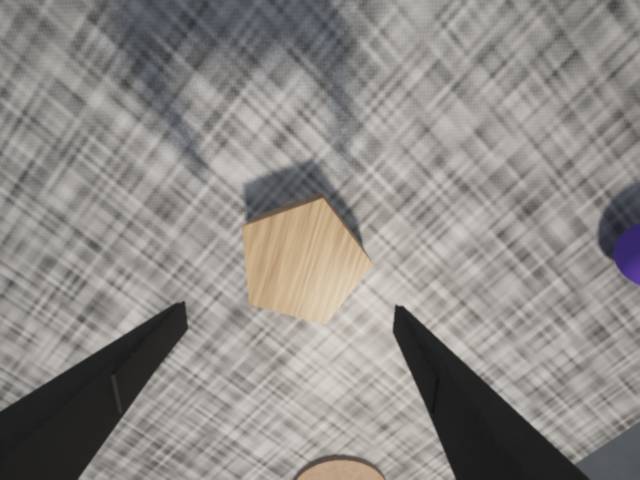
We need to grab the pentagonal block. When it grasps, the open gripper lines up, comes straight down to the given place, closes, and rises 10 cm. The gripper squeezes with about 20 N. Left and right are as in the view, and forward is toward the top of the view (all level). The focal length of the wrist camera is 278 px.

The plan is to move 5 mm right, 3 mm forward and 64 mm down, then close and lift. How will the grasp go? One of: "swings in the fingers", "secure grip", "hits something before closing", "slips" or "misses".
secure grip

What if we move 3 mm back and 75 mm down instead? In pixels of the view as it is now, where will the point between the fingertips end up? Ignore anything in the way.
(301, 261)

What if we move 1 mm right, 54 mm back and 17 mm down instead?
(298, 391)

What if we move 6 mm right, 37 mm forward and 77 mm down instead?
(309, 202)

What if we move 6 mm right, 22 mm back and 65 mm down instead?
(309, 294)

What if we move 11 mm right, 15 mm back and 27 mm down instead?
(316, 314)

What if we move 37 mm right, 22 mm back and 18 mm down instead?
(370, 336)

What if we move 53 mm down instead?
(299, 269)

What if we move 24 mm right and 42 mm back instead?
(345, 399)
